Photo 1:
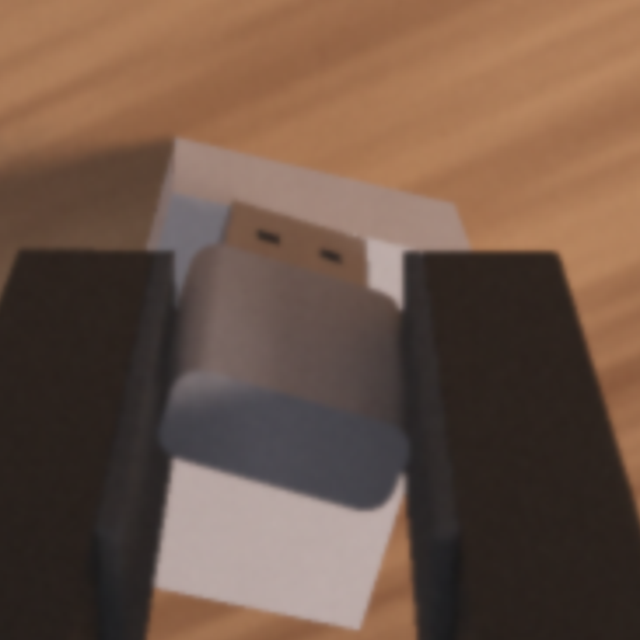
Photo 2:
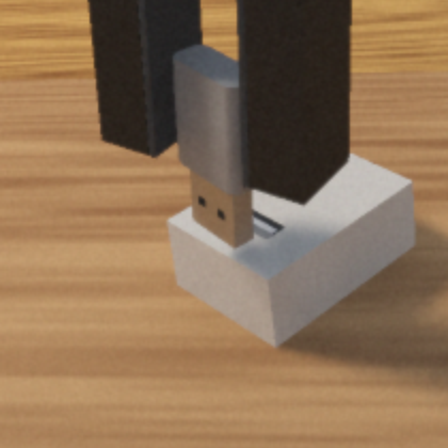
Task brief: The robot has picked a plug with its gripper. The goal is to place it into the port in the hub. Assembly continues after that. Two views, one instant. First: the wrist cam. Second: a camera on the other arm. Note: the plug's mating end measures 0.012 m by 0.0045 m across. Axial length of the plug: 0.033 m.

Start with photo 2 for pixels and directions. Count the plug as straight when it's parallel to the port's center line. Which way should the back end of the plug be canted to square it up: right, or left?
It should be canted left.
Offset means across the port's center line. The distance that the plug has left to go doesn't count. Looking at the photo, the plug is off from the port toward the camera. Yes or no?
Yes
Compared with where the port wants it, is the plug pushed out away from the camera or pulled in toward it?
Pulled in
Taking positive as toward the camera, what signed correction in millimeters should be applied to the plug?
-10 mm
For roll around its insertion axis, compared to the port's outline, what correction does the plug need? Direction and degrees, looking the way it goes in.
Counterclockwise 3°
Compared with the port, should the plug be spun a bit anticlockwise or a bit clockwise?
anticlockwise
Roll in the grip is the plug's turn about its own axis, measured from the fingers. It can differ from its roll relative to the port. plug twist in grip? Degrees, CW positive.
+18°
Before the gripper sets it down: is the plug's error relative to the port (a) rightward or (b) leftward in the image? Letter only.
b
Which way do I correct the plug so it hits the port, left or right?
right
